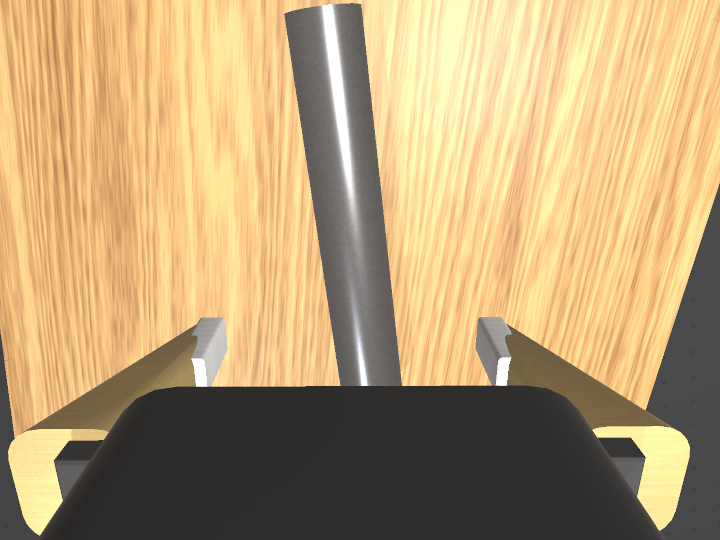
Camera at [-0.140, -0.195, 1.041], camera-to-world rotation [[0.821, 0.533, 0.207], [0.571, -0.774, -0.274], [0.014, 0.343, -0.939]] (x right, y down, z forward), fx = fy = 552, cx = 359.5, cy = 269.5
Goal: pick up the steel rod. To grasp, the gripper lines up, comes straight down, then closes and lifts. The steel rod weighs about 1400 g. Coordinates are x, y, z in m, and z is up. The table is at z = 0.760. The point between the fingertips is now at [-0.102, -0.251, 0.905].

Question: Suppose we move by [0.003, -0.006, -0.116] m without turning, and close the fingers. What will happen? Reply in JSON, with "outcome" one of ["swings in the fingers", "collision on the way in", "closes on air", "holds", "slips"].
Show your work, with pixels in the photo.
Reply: Open fingertips: [278, 236] and [421, 236]
Their height above the table: 0.029 m
Way in: clear.
The fingers overlap it by 0.004 m from their tips.
They meet a corner or a slope.
That's too steep for friction to hold.
Answer: {"outcome": "slips"}

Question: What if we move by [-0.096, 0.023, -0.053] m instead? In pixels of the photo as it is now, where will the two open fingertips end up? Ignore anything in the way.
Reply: [36, 48] and [252, 49]
